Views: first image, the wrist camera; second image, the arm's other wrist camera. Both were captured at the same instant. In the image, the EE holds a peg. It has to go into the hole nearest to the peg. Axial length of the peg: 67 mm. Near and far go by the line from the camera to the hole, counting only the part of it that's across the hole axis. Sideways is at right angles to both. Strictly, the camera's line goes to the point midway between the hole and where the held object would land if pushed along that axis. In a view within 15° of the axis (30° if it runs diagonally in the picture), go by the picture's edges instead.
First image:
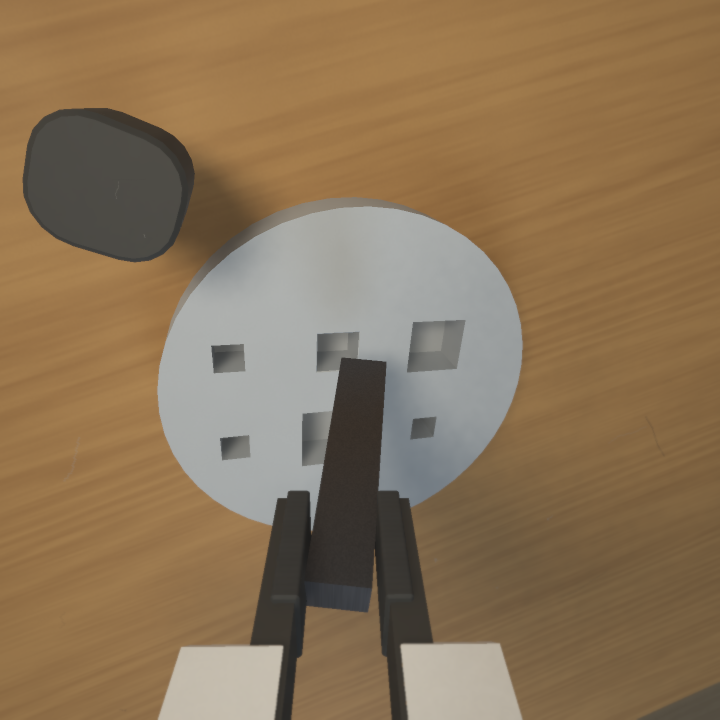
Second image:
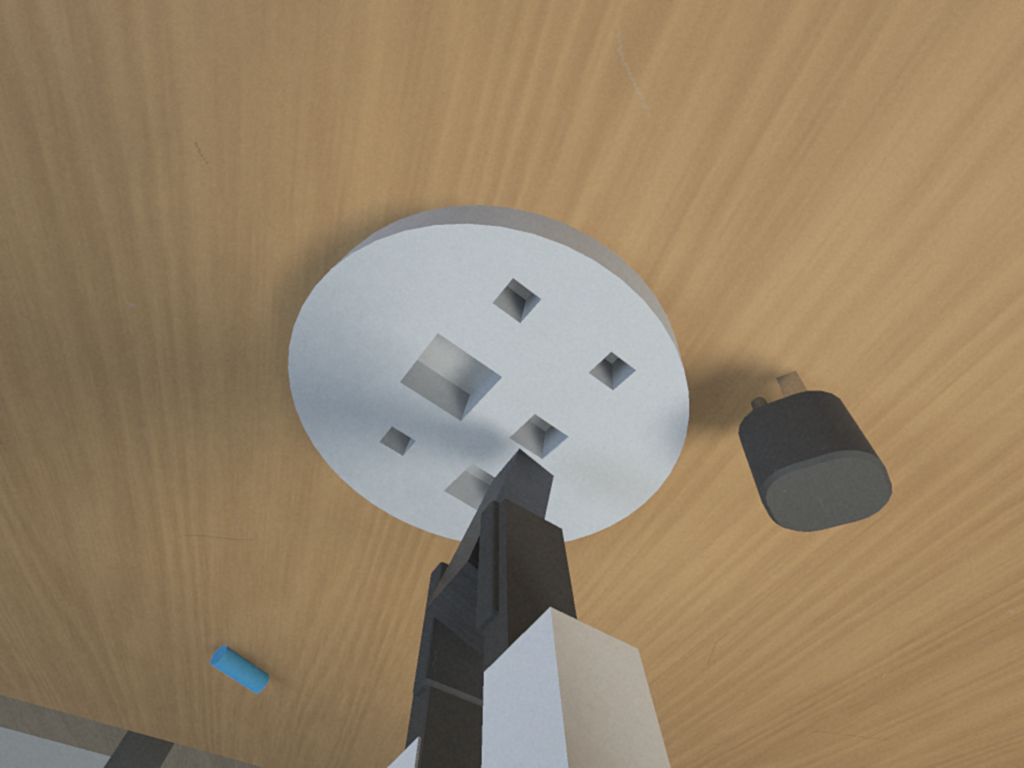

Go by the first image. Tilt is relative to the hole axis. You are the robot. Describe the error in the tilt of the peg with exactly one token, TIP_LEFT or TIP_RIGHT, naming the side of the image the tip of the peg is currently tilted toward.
TIP_RIGHT
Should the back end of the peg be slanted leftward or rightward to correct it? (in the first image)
It should be slanted rightward.
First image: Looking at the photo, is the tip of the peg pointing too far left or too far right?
It's pointing too far right.
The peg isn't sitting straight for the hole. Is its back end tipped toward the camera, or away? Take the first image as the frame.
Away
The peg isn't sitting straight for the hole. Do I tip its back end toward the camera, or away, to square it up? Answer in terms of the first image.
Toward
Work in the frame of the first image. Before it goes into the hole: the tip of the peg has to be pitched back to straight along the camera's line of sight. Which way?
Away from the lens
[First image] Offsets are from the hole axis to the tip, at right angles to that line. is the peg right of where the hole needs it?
yes
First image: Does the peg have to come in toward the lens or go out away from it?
in
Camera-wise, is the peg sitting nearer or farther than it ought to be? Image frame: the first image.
farther
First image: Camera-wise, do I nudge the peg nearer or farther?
nearer
